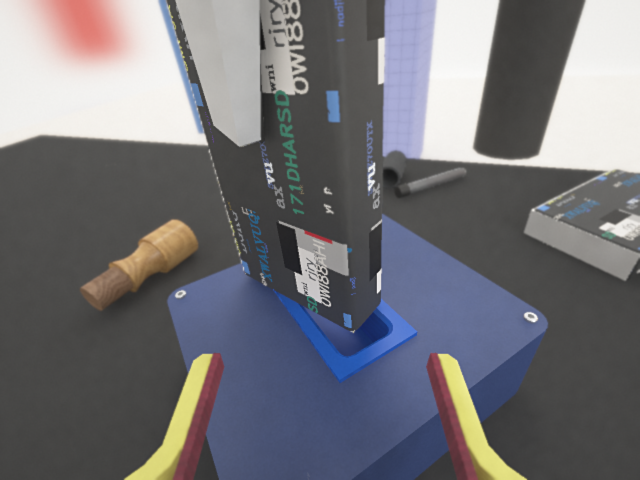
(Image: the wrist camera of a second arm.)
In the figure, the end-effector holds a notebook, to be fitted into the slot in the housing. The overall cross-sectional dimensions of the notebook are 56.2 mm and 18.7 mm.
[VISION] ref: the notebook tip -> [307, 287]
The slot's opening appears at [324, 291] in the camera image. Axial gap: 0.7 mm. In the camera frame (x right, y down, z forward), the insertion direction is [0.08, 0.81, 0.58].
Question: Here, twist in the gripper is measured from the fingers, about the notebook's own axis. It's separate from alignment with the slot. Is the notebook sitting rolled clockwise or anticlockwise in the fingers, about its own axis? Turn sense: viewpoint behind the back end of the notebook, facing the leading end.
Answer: Anticlockwise

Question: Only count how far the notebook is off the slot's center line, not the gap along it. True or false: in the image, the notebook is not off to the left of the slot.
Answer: False

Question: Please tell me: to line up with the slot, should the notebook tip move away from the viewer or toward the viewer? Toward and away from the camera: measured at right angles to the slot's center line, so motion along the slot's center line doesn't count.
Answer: Toward

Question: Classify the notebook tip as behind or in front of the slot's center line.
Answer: Behind

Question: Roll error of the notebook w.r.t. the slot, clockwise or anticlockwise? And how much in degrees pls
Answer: 20° anticlockwise

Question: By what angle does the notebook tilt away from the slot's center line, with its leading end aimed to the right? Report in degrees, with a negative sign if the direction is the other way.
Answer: 0

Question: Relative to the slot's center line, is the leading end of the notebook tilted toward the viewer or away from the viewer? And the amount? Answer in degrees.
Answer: 1° toward

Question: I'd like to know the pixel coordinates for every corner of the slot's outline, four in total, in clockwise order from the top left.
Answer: [271, 263], [309, 247], [393, 328], [344, 357]

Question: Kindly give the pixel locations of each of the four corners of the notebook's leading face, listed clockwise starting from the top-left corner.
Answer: [245, 274], [274, 254], [381, 303], [354, 333]

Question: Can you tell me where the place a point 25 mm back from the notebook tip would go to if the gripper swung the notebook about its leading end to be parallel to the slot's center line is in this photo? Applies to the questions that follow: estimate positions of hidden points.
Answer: [299, 234]

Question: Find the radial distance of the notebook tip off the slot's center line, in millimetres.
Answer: 6.6
